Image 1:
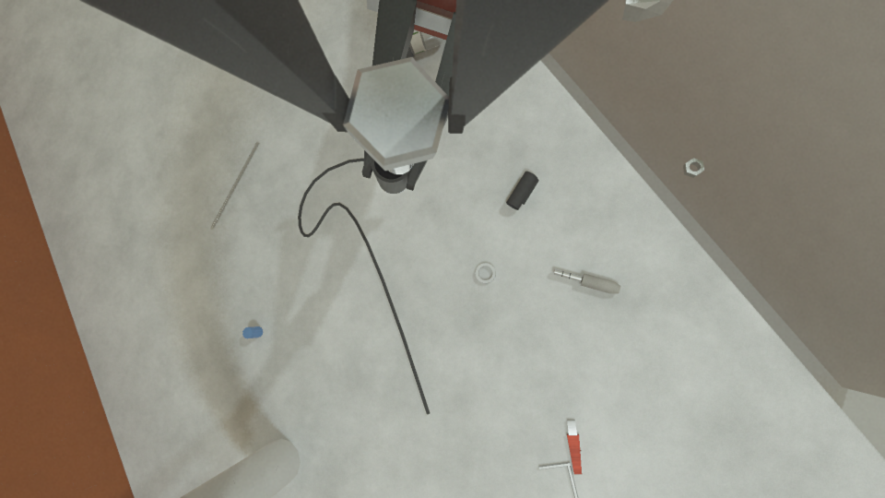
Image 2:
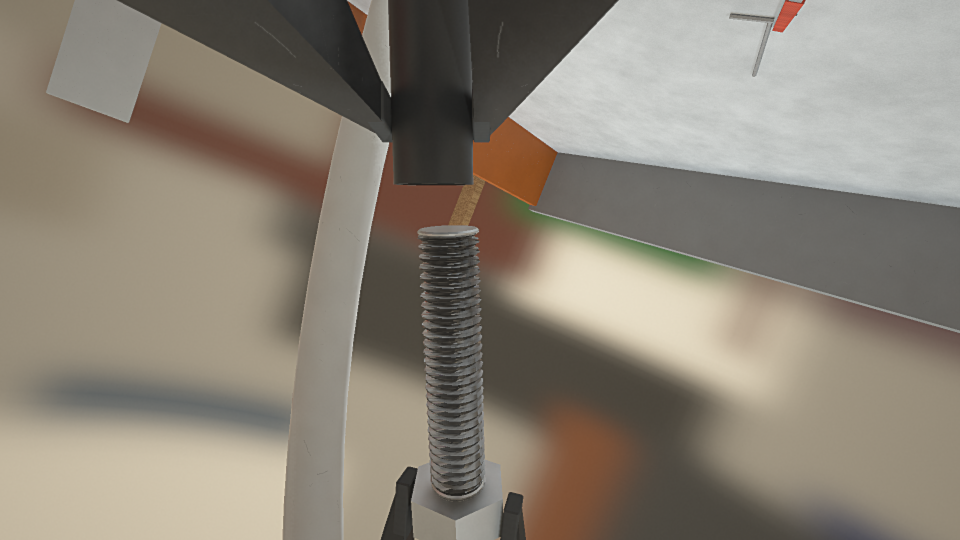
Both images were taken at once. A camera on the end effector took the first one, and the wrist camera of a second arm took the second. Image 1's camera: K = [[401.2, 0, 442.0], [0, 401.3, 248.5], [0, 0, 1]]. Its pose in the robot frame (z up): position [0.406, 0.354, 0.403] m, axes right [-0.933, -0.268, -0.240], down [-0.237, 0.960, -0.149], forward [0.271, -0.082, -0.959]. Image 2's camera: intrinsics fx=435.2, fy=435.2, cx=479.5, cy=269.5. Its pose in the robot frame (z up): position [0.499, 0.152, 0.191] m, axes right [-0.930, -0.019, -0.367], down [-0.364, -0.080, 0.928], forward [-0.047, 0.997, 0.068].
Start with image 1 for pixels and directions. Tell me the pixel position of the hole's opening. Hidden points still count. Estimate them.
(391, 162)

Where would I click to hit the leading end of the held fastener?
(398, 157)

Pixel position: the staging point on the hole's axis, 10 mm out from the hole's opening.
(390, 159)

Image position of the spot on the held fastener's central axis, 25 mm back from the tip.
(398, 151)

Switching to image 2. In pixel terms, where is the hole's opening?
(433, 184)

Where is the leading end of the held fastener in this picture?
(448, 228)

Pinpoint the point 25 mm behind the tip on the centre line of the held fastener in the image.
(451, 304)

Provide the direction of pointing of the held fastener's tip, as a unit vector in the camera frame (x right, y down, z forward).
[-0.02, -0.98, -0.21]

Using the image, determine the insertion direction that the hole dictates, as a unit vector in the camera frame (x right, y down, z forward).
[0.00, -0.99, -0.16]

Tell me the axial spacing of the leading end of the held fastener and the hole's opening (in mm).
14

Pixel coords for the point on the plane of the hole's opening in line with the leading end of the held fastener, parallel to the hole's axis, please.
(447, 184)

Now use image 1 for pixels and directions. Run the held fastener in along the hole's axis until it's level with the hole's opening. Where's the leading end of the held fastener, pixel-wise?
(398, 162)

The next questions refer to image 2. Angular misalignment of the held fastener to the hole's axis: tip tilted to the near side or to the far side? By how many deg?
3° to the near side

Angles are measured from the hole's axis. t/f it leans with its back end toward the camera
false

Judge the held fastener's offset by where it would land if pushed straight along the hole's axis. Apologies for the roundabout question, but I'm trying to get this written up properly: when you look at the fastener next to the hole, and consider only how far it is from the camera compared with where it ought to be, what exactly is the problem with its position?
It's too close to the camera

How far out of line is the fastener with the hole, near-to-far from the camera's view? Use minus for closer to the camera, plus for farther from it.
-2 mm

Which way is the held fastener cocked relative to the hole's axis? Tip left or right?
left

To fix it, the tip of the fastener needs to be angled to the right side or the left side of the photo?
It needs to be angled to the right side.

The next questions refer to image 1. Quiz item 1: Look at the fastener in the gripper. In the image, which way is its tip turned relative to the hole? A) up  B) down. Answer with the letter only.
A

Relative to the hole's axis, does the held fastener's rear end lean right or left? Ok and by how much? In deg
1° right
